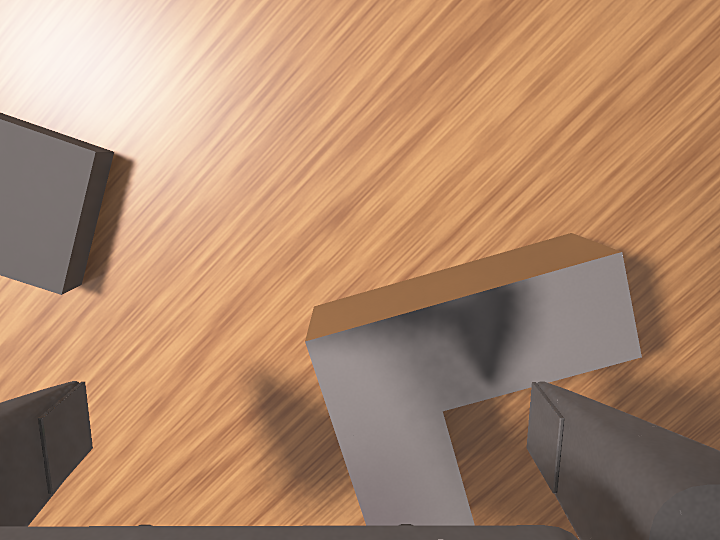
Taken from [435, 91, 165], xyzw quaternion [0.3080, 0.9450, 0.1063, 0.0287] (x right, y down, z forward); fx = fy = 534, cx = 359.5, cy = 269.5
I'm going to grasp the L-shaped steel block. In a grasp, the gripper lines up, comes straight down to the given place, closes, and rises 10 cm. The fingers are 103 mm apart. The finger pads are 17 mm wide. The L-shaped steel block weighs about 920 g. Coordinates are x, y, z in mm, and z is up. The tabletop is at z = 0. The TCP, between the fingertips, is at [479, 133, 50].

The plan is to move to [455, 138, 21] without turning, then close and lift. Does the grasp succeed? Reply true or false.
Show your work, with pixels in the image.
Open fingertips: [214, 329] and [576, 329]
Their height above the table: 21 mm
Way in: a finger hits the L-shaped steel block at [599, 313].
Answer: false
